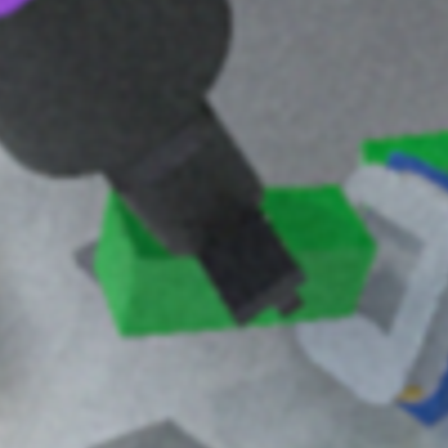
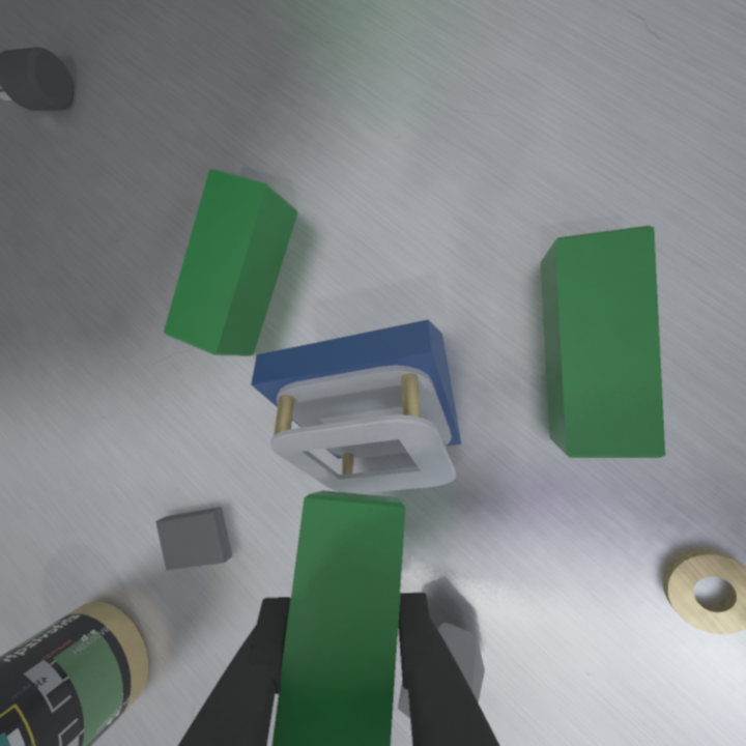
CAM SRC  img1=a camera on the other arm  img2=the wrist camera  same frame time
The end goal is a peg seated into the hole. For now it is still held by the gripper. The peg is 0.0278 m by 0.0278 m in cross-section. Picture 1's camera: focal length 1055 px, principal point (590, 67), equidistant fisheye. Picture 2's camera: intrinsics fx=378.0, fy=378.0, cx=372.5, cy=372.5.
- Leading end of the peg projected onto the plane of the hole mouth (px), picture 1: (375, 254)

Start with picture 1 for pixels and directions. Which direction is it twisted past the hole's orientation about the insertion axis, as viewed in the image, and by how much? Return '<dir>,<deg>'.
clockwise,17

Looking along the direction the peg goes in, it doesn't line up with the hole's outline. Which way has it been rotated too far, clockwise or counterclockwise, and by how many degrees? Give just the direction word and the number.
clockwise 17
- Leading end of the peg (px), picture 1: (348, 250)
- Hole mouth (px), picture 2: (365, 462)
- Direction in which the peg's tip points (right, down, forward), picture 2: [0.09, -0.96, 0.26]
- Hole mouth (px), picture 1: (373, 267)

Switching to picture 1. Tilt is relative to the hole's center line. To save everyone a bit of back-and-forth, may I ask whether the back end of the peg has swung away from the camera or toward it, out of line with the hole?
Away

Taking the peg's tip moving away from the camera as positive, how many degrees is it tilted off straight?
-15°
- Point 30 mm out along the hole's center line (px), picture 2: (364, 563)
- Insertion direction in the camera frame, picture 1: [0.53, 0.23, 0.82]
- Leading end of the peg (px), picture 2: (358, 495)

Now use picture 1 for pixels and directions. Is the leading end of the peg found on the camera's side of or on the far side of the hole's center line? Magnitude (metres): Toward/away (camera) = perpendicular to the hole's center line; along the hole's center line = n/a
0.0004 m to the camera's side
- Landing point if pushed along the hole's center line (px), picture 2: (358, 458)
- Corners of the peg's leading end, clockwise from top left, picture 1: (342, 189), (379, 247), (354, 312), (319, 254)

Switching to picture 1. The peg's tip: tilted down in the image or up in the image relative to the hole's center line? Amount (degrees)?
10° up

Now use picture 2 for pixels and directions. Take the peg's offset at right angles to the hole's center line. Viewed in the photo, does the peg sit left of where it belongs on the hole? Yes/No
Yes

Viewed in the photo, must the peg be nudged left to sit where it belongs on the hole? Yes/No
No
